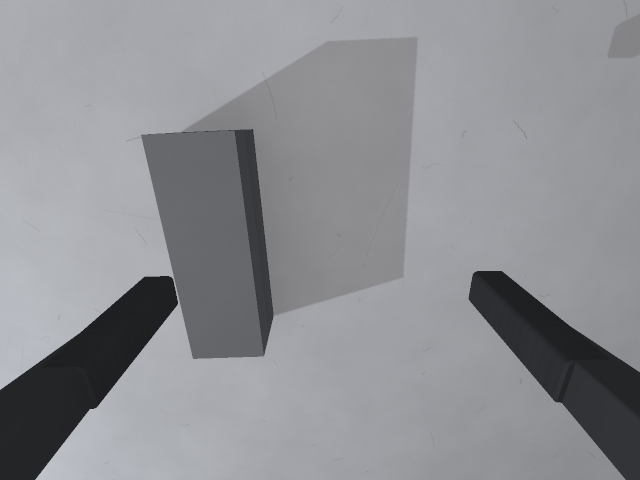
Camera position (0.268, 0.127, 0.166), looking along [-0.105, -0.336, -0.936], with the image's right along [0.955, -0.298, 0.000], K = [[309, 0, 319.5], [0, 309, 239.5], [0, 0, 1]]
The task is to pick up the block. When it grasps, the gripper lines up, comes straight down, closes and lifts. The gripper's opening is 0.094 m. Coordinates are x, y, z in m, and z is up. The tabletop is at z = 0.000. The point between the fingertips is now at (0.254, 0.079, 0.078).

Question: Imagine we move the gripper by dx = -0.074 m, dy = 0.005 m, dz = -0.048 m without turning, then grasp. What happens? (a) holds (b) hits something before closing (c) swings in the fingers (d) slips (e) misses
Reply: a
